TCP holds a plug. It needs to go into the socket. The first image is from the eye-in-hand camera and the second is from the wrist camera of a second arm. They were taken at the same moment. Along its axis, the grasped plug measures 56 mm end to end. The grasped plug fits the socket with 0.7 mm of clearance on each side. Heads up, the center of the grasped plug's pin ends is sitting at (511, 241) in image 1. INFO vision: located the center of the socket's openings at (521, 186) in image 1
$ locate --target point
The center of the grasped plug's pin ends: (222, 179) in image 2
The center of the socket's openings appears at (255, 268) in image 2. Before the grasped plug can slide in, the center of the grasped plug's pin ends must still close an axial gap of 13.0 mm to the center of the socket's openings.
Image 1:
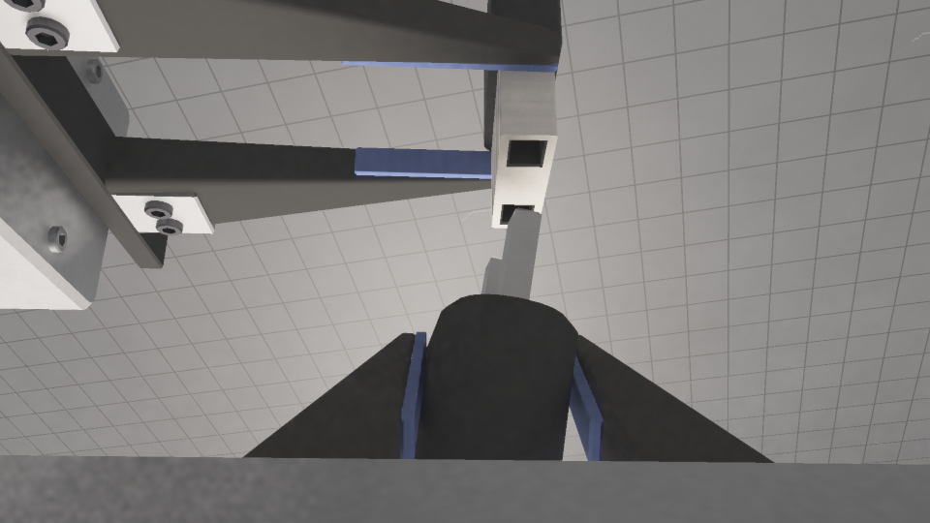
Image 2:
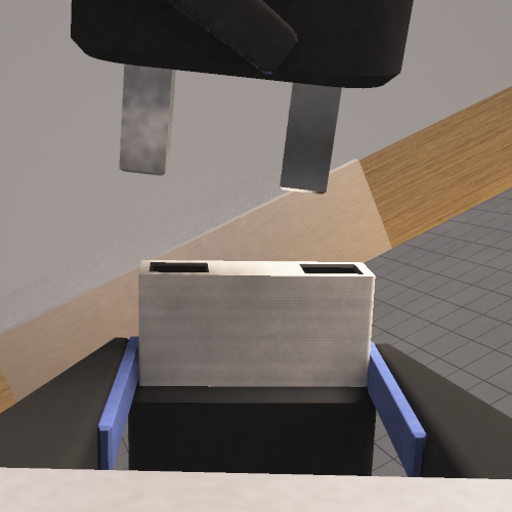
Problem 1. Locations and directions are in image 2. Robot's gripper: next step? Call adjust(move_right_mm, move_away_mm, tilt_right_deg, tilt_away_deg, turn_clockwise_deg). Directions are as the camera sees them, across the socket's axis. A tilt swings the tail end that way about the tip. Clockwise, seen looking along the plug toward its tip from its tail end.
adjust(4.9, 2.7, -4, 9, -7)
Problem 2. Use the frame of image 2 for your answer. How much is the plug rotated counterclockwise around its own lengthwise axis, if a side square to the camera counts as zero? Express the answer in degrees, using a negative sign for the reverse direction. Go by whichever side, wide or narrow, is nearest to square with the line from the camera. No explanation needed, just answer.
-3
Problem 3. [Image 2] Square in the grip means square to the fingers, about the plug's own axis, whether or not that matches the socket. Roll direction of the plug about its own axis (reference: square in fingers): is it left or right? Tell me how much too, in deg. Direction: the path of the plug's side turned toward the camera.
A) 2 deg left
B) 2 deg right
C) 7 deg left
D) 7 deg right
C
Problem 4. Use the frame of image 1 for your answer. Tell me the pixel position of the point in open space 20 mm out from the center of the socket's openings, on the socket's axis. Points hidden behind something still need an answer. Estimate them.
(523, 292)
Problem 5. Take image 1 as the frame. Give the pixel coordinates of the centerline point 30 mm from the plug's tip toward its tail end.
(481, 424)
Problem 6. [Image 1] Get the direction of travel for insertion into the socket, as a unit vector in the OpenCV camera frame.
[0.01, -0.92, 0.40]
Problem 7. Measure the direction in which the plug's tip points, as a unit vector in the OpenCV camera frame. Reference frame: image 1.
[0.17, -0.93, 0.34]
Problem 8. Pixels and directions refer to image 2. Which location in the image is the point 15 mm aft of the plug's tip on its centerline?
(233, 69)
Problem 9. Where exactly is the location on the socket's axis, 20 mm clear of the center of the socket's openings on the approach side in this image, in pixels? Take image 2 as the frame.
(259, 128)
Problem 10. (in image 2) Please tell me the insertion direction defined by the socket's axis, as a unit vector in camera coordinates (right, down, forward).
[-0.02, 0.97, 0.24]
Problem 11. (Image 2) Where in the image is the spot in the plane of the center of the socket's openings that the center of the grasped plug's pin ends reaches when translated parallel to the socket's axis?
(220, 271)
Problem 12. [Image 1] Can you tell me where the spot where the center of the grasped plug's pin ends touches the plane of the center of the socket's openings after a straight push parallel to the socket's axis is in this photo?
(510, 171)
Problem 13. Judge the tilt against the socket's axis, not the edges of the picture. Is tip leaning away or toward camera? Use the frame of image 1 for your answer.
toward
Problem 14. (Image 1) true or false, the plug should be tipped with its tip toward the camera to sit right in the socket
false
